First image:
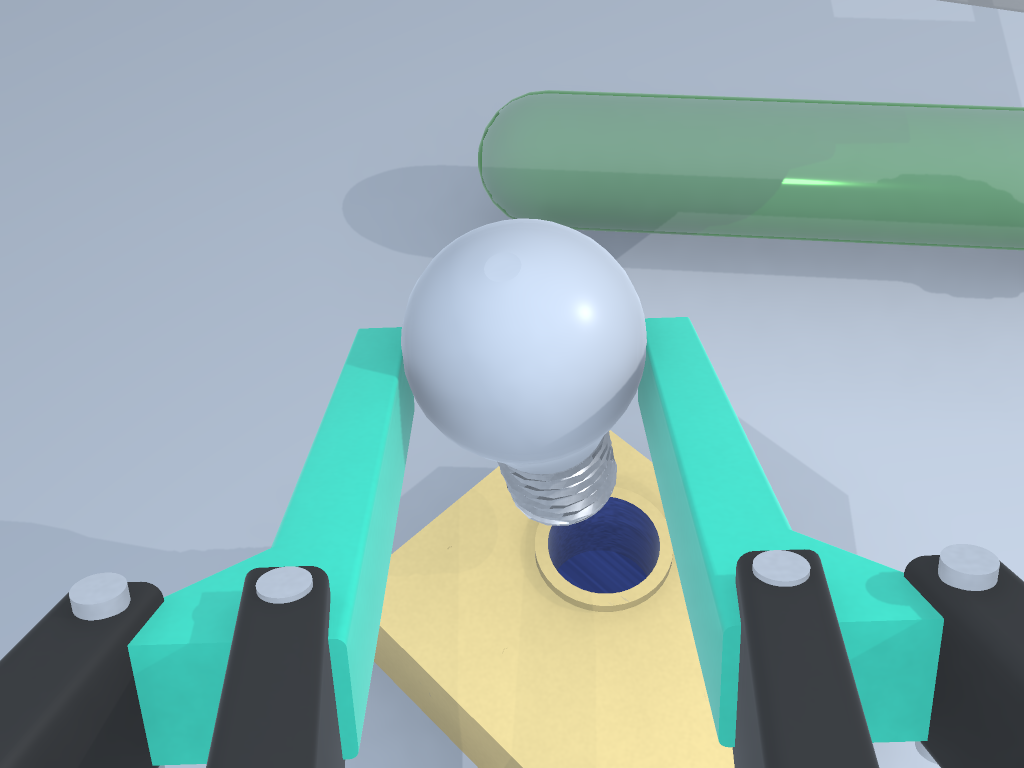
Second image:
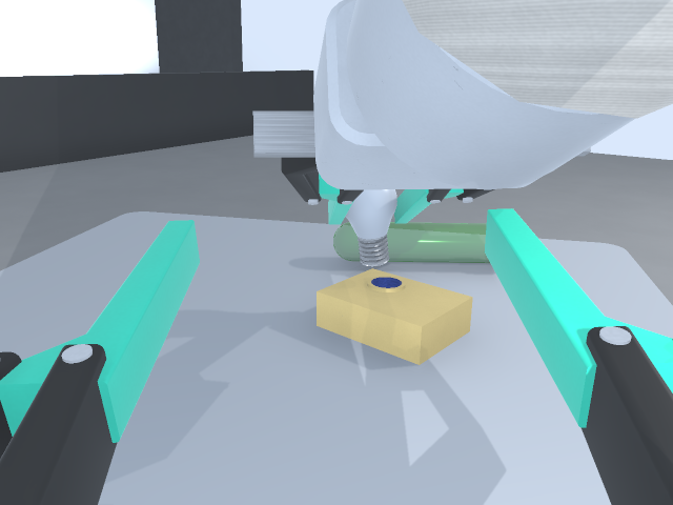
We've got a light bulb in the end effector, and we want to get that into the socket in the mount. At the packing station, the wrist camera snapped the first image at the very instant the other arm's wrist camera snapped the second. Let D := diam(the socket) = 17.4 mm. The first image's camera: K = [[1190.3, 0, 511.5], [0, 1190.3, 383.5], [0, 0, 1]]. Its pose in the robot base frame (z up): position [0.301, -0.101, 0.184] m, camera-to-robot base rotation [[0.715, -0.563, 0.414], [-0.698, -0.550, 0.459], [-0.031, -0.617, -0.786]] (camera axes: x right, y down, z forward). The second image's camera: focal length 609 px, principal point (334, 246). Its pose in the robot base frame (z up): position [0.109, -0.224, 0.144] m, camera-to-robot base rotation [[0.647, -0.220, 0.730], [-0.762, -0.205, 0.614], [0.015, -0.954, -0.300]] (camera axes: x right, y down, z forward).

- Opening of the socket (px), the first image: (603, 543)
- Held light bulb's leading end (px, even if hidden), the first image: (562, 478)
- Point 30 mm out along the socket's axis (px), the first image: (610, 430)
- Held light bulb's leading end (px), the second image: (374, 260)
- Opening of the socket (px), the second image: (386, 282)
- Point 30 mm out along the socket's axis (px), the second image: (388, 231)
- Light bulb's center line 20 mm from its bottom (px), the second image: (371, 228)
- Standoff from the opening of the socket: 11.3 mm
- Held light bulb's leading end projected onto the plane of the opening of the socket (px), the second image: (374, 279)
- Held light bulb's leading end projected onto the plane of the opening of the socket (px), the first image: (562, 517)
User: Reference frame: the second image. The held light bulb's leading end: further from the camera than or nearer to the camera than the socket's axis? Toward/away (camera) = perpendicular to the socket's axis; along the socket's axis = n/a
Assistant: Further
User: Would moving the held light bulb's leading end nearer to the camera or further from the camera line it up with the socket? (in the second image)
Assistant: Nearer
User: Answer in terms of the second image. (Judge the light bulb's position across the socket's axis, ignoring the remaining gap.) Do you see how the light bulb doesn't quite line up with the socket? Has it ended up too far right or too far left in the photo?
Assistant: It's ended up too far left.
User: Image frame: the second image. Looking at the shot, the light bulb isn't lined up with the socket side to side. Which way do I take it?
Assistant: Right
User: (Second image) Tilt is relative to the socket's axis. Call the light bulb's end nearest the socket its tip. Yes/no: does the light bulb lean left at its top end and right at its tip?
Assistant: yes
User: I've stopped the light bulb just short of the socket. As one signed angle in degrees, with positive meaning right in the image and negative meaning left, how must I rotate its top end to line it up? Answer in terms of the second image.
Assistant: 7°
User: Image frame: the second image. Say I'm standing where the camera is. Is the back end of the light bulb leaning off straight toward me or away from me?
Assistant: Toward
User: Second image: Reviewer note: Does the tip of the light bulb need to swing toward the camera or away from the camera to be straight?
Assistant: The tip needs to swing 6° toward the camera.
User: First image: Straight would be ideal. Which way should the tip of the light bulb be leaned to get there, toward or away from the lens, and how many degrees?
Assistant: Toward the lens, 6°
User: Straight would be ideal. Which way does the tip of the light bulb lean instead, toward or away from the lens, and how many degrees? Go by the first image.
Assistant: Away from the lens, 6°
